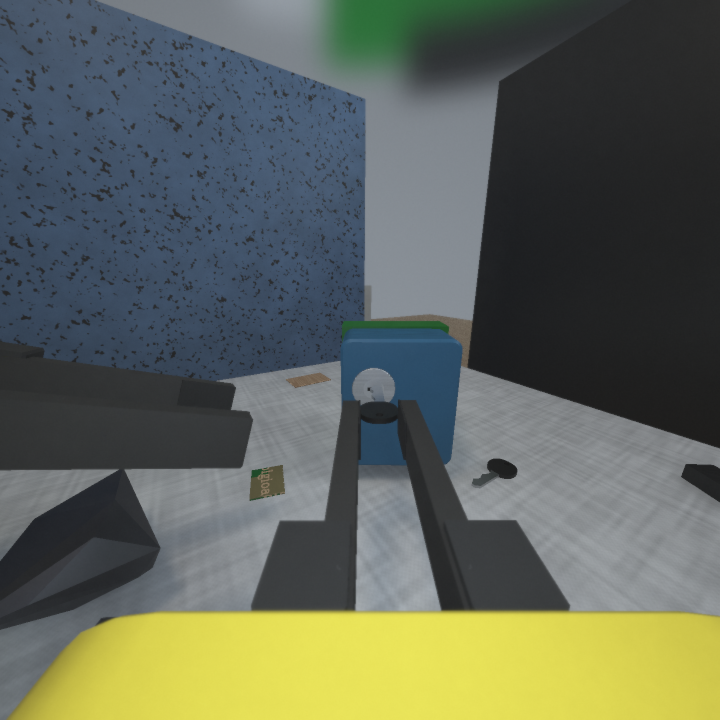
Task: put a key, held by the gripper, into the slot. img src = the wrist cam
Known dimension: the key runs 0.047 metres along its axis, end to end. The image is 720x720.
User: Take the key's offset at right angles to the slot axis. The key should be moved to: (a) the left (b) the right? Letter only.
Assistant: a

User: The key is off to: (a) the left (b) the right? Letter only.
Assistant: b

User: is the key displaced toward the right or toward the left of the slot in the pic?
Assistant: toward the right

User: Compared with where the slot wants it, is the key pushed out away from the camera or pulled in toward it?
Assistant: Pulled in

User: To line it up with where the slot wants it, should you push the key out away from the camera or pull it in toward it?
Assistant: Push out
